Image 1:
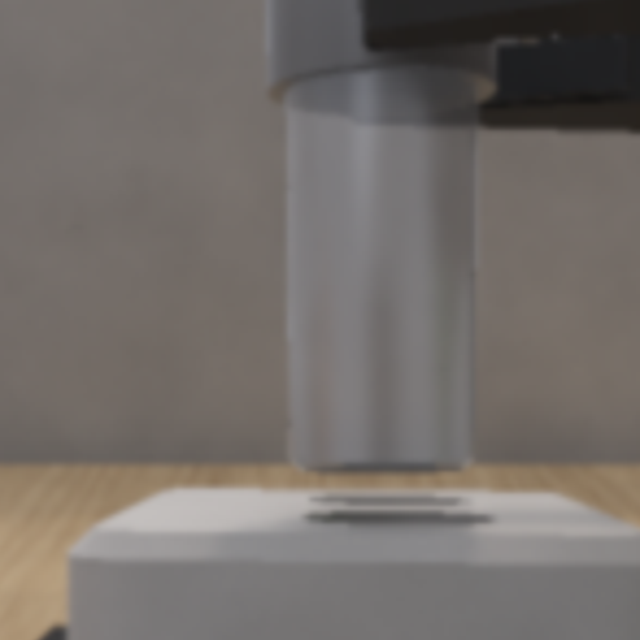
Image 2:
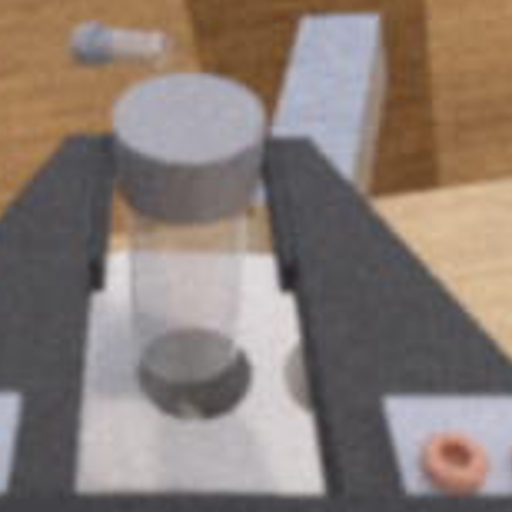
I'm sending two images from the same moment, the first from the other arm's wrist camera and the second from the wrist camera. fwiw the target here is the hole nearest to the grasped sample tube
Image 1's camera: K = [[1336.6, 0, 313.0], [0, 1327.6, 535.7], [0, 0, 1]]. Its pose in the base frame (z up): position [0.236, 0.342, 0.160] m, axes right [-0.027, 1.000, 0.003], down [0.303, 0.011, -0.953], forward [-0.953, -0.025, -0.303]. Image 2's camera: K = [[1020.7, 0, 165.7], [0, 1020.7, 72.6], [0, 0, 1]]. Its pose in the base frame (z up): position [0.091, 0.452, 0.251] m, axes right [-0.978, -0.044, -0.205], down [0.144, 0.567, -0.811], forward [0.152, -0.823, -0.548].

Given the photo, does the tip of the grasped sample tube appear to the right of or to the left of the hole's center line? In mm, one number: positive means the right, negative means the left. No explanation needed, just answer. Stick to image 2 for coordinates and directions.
-1.6
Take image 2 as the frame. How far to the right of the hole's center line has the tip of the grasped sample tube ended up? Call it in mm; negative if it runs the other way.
-1.6
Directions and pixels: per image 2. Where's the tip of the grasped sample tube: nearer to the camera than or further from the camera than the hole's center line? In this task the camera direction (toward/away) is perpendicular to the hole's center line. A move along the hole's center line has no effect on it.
further
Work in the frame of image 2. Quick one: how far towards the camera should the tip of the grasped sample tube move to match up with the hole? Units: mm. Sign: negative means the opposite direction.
1.7
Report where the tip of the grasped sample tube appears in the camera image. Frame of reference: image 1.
[381, 469]
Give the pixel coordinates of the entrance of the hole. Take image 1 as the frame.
[399, 517]
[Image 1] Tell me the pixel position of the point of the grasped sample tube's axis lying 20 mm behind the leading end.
[381, 246]
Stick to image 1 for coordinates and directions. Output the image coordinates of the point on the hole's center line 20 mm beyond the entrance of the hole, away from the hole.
[402, 299]
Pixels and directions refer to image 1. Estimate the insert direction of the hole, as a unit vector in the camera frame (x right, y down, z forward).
[-0.01, 1.00, 0.10]
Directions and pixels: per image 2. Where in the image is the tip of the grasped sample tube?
[185, 343]
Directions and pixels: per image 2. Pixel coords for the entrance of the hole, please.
[194, 372]
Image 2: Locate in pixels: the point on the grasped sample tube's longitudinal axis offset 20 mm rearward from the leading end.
[186, 248]
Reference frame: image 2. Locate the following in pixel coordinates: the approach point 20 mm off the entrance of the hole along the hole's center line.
[197, 281]
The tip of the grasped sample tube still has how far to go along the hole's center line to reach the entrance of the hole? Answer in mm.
4.5 mm
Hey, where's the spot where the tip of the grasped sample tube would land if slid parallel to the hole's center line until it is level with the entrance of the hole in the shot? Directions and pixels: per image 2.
[184, 362]
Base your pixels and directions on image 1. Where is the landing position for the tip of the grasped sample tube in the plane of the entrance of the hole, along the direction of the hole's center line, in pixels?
[381, 518]
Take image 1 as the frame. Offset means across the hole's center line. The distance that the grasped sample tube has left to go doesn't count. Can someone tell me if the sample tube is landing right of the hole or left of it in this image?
It's landing left of it.
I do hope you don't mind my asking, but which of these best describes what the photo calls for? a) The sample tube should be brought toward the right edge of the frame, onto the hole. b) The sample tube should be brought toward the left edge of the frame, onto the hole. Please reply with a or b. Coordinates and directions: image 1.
a
